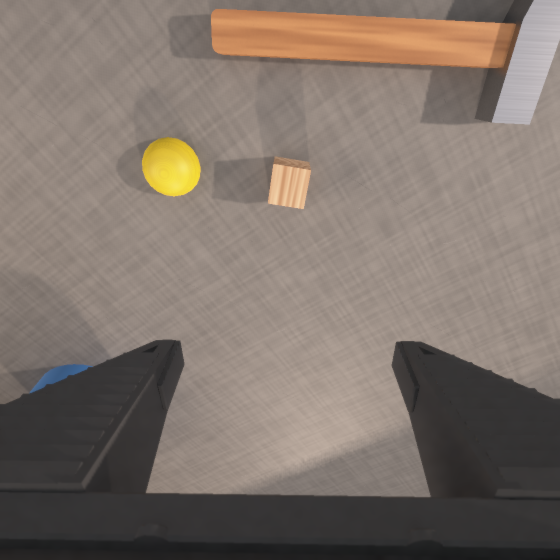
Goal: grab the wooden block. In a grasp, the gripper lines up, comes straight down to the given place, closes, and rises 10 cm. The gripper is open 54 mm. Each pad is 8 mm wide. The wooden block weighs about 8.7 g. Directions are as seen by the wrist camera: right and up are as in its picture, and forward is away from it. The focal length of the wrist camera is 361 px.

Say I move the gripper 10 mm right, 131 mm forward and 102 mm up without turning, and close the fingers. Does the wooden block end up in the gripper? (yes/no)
no

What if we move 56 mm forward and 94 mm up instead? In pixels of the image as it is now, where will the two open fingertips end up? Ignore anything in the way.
(220, 98) and (351, 97)

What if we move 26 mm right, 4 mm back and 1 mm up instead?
(282, 350) and (504, 351)
